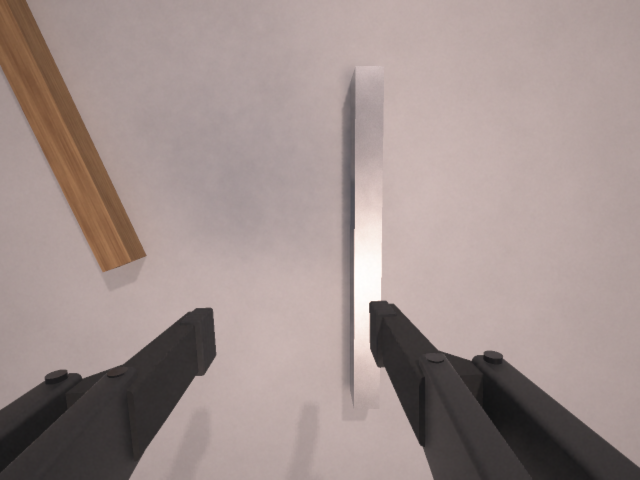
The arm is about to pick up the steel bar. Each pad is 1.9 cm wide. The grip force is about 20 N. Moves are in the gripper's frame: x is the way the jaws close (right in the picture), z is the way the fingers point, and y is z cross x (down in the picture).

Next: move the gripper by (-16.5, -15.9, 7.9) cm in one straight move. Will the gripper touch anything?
No.
